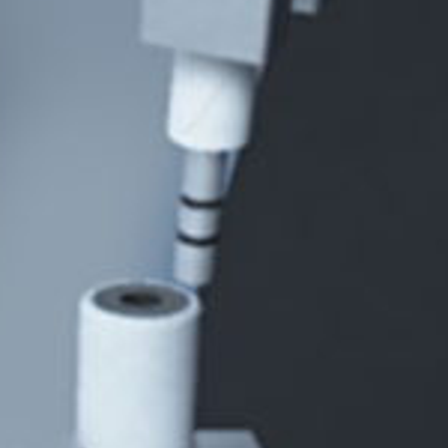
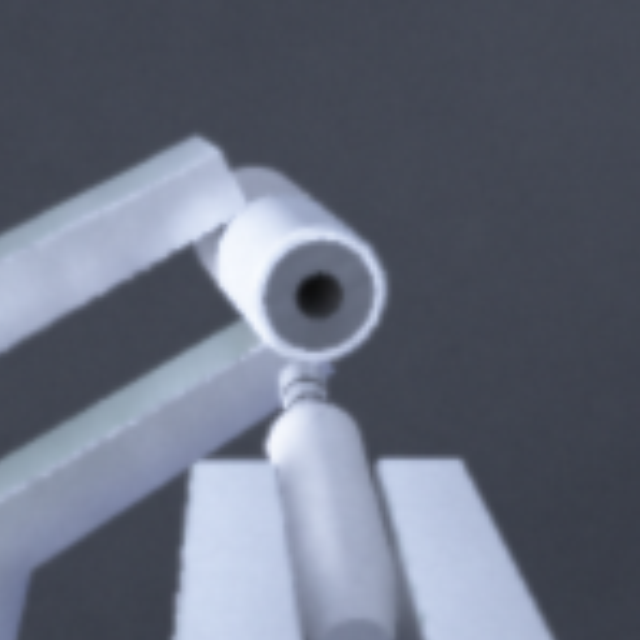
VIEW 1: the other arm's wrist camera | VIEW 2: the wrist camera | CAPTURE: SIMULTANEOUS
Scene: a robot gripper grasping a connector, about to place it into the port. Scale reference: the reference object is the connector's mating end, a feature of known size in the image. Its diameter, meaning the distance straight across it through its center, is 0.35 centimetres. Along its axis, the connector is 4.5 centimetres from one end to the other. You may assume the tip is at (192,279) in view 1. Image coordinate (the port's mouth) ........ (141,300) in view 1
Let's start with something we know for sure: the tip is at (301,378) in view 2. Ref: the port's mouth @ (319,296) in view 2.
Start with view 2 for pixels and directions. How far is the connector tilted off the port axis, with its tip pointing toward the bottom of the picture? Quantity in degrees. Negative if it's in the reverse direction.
-5.5
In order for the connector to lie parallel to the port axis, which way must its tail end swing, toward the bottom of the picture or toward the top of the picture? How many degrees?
5.5° up
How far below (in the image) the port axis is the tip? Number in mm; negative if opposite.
6
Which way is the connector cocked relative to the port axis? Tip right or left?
Right
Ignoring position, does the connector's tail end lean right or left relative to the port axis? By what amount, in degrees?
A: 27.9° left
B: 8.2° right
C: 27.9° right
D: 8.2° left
D
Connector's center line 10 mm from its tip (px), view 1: (204,177)
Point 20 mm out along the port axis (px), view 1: (151,85)
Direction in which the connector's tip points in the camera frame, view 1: [-0.02, 0.79, 0.62]
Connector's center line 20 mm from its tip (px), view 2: (321,478)
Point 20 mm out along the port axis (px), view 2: (381,359)
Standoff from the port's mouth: 4 mm
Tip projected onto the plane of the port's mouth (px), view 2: (291,366)
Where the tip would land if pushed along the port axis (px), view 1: (190,318)
